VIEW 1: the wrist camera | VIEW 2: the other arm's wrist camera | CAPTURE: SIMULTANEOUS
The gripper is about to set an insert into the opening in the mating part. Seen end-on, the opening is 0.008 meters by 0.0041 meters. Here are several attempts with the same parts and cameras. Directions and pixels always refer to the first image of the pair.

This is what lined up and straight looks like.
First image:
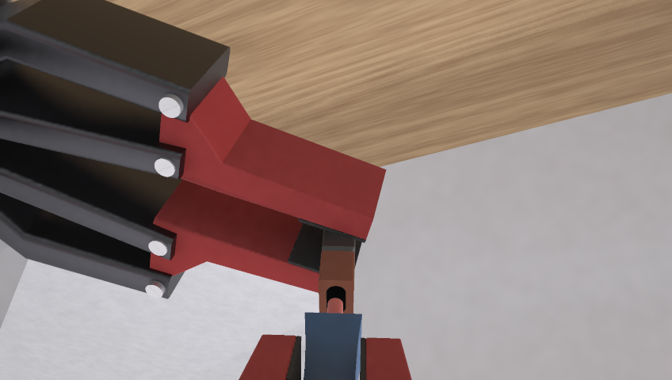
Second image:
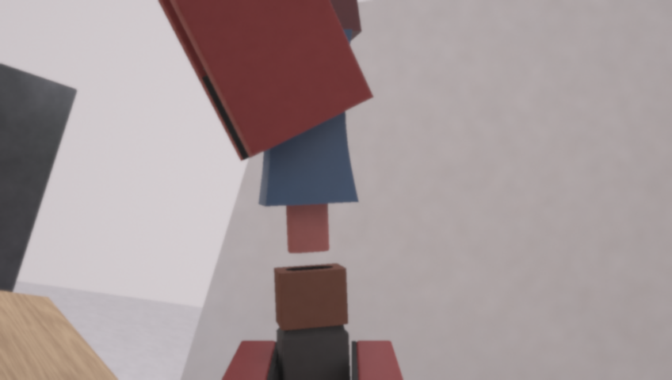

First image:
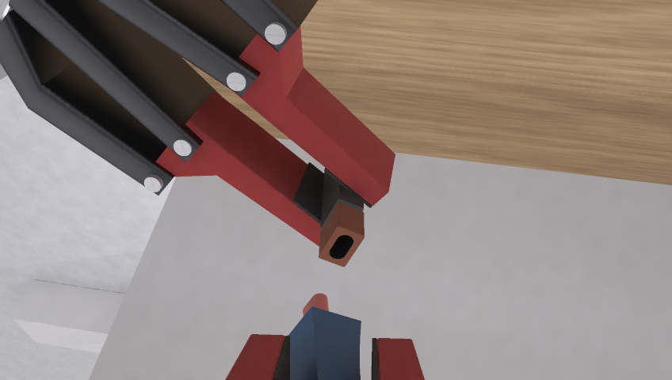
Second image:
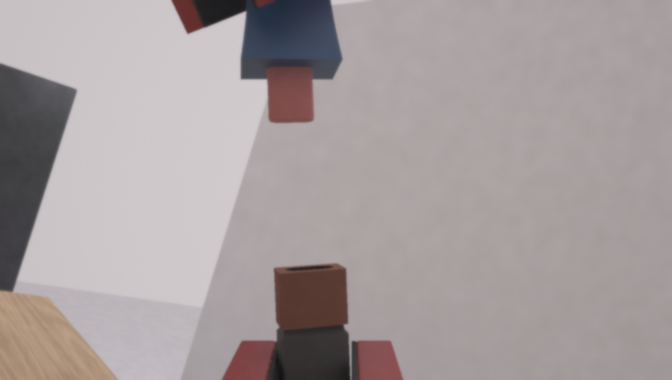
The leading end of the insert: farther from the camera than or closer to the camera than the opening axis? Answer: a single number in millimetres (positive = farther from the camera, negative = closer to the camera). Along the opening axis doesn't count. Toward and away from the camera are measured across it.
-5.7
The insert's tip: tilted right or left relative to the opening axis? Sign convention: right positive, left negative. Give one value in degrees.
-6
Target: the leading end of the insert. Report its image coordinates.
[315, 303]

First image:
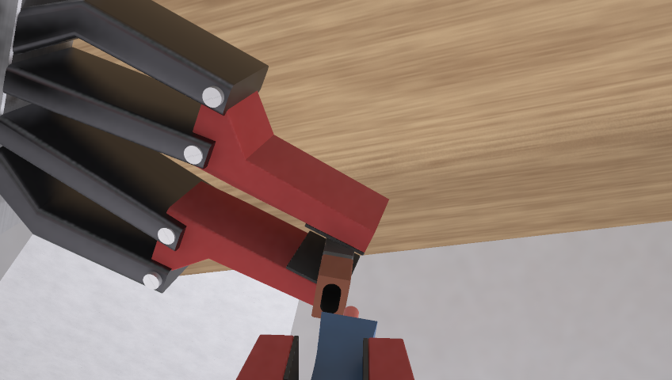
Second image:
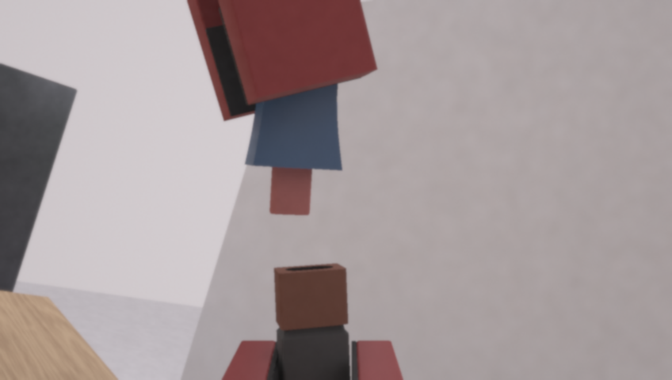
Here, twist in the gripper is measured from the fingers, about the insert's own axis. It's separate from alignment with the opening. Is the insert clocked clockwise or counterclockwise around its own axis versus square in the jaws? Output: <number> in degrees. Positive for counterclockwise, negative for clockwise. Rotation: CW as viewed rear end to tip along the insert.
-6
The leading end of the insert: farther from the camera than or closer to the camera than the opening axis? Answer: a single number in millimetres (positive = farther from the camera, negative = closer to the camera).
-2.1
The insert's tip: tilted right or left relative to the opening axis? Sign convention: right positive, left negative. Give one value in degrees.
3
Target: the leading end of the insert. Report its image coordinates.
[350, 318]

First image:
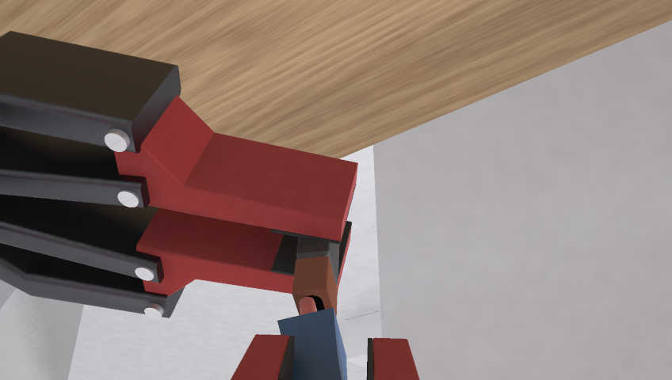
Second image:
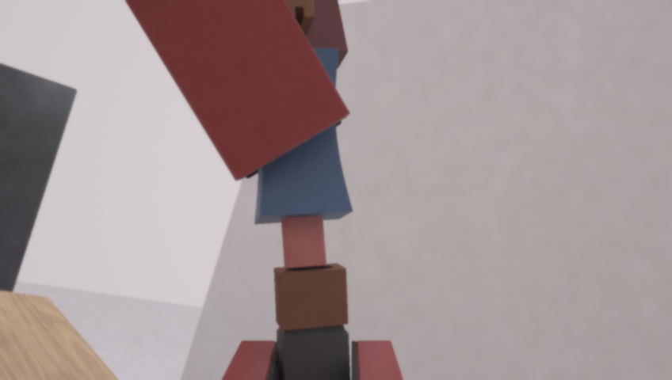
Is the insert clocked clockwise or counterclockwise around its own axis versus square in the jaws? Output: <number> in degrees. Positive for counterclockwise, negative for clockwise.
10
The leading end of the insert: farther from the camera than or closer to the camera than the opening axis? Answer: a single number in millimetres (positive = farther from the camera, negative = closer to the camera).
-0.5
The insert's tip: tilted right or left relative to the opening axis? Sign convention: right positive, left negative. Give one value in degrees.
-10
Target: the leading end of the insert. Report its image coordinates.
[308, 307]

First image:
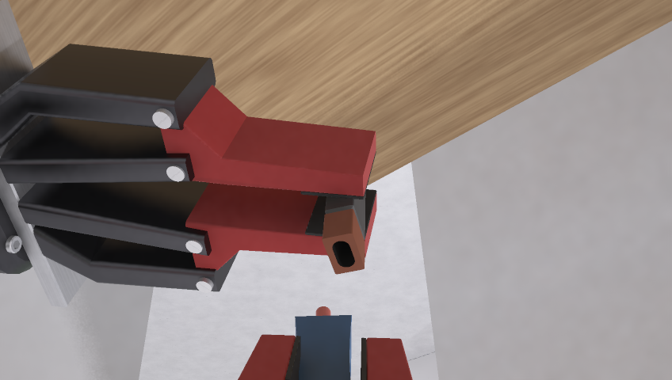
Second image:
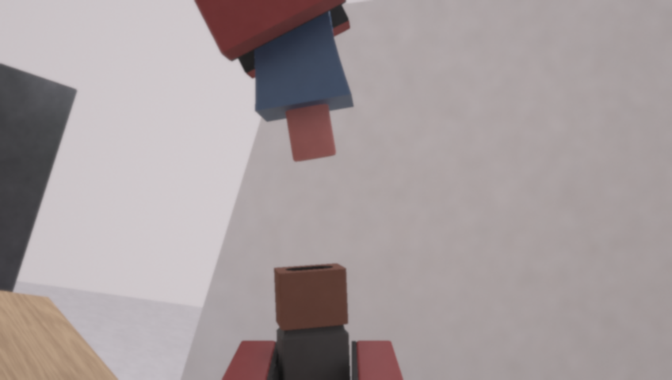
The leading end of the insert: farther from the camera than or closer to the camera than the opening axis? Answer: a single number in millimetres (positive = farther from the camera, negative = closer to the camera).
2.1
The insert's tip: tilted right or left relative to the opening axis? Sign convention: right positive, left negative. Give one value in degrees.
-4
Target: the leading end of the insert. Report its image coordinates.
[323, 319]

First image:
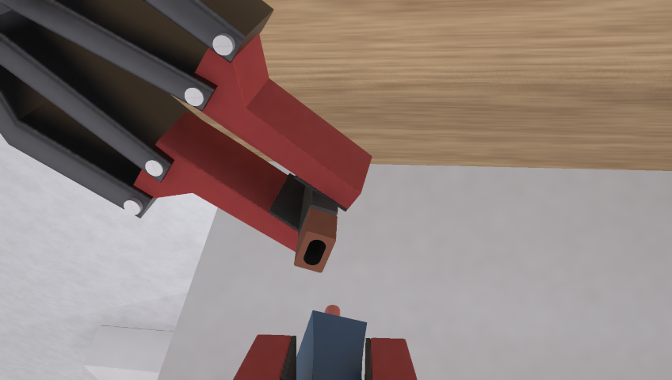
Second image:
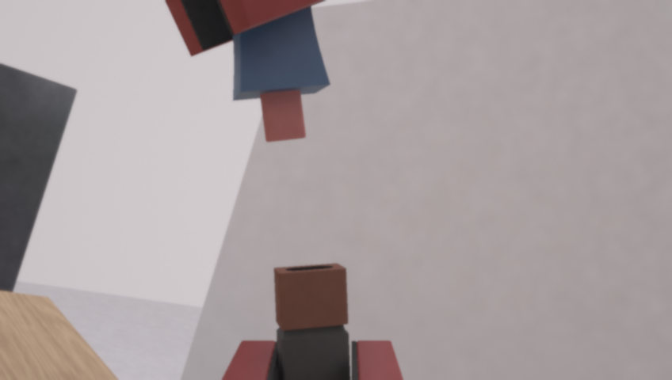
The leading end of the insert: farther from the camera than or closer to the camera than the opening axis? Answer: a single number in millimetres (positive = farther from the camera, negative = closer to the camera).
-1.3
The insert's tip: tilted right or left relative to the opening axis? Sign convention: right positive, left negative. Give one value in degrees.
-1
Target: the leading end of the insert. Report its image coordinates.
[330, 317]
